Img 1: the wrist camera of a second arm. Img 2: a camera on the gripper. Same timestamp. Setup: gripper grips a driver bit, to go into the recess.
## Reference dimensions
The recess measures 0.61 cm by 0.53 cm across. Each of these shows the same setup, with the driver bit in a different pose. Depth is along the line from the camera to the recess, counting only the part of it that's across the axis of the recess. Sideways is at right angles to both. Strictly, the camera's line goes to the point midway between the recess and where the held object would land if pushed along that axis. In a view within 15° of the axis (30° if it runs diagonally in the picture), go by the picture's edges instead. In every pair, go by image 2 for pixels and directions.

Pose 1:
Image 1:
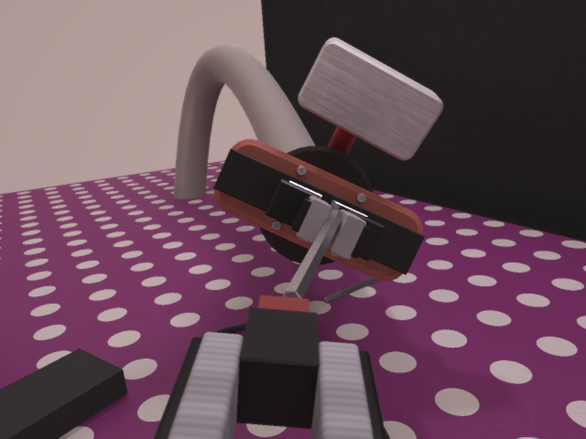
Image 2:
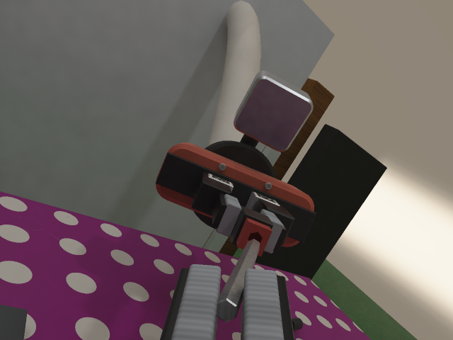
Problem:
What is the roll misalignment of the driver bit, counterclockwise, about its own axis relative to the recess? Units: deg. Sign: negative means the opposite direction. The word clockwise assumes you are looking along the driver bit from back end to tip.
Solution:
19.6

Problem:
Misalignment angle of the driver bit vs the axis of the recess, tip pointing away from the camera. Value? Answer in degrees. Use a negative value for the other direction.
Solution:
9.5

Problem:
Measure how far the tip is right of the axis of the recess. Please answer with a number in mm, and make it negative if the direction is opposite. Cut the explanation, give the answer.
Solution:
-1
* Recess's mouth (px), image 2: [254, 239]
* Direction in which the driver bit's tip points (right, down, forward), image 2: [0.17, -0.01, 0.99]

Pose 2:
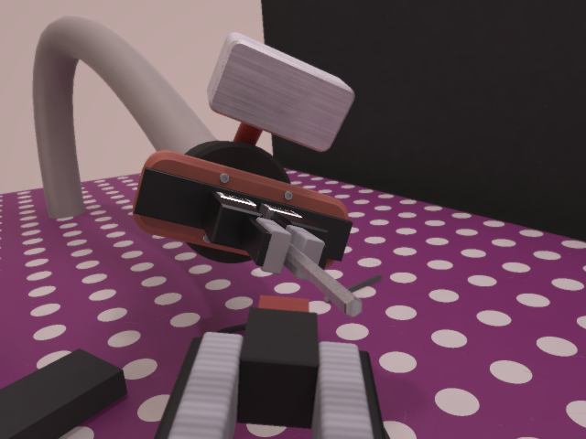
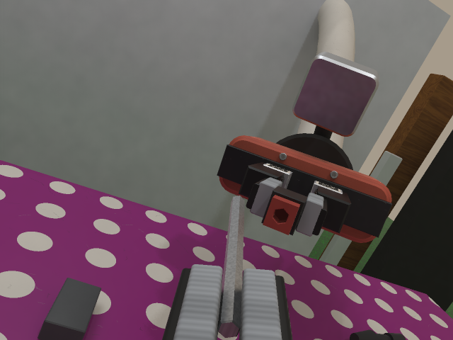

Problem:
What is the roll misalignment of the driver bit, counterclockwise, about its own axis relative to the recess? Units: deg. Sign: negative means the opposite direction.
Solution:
-1.6

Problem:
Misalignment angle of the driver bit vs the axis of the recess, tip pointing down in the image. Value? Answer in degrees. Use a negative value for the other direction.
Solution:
-16.5

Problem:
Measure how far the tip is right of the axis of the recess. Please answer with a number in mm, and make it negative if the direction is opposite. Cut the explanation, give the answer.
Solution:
-15
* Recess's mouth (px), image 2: [280, 216]
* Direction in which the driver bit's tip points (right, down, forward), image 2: [0.06, -0.34, 0.94]

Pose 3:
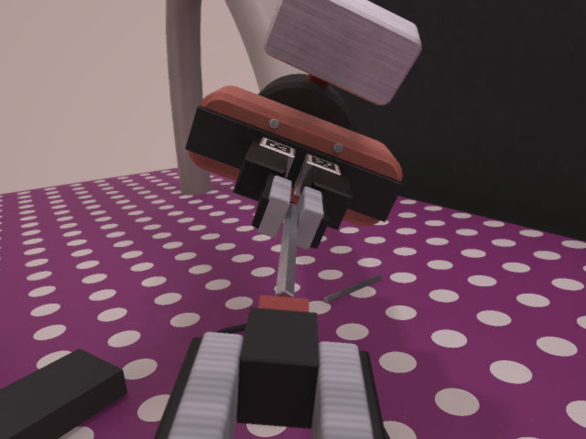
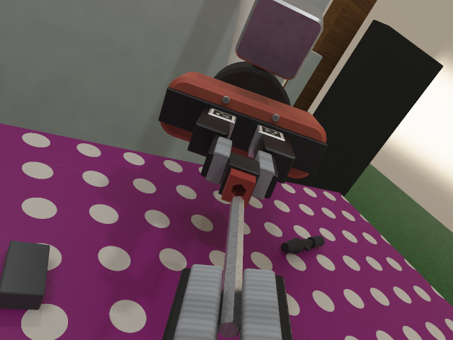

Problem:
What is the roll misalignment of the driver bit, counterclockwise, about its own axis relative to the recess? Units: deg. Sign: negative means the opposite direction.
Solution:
0.0

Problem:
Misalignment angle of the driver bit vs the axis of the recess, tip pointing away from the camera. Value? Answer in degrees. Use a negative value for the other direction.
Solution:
0.2

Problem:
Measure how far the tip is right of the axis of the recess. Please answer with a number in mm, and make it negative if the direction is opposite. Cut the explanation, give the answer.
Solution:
0
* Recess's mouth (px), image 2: [238, 191]
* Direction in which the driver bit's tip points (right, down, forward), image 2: [0.06, -0.34, 0.94]

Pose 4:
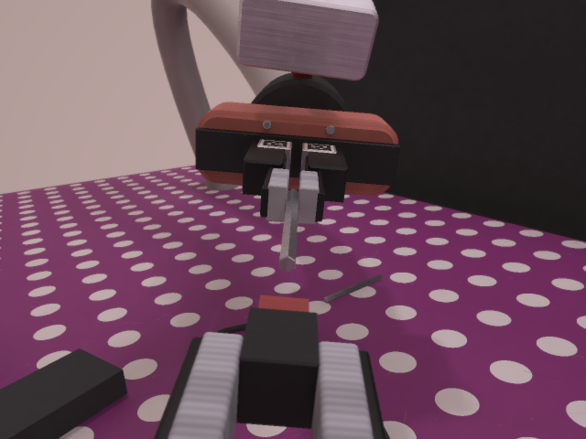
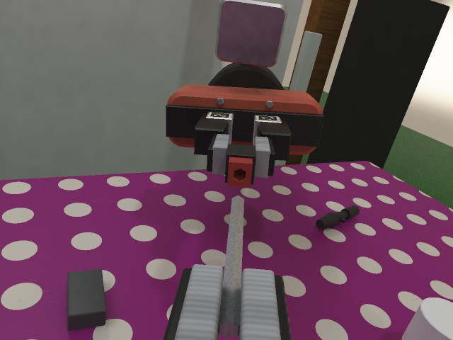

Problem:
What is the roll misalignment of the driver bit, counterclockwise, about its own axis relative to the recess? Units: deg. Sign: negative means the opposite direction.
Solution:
0.0

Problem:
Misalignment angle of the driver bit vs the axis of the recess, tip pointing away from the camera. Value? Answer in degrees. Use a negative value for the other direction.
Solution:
0.0

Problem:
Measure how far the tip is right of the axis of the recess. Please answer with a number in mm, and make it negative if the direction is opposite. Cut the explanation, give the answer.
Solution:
0
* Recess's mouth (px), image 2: [239, 175]
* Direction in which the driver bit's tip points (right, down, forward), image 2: [0.06, -0.34, 0.94]

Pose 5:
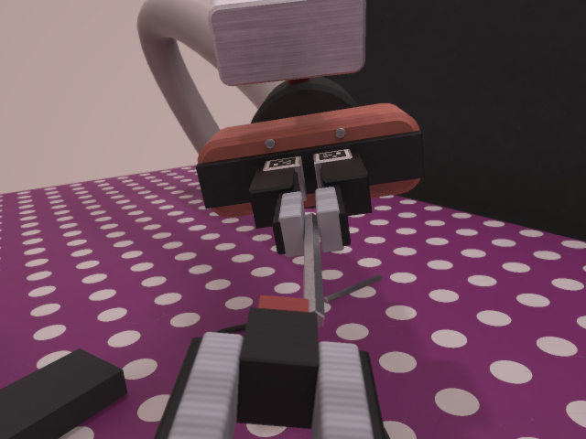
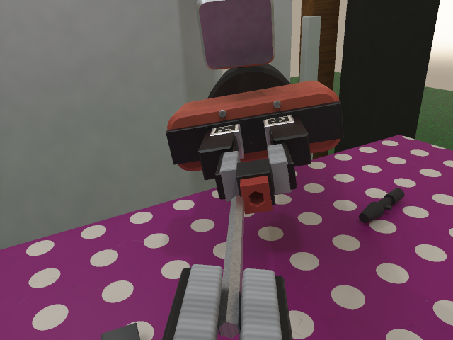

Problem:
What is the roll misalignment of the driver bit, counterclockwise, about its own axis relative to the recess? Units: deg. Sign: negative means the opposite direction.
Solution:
2.4

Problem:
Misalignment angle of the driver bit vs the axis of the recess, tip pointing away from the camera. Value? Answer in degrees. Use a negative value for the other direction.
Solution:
0.0

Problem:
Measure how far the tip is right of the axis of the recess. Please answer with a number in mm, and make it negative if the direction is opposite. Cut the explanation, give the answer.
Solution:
-7
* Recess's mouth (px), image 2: [256, 198]
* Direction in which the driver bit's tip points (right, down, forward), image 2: [0.06, -0.34, 0.94]
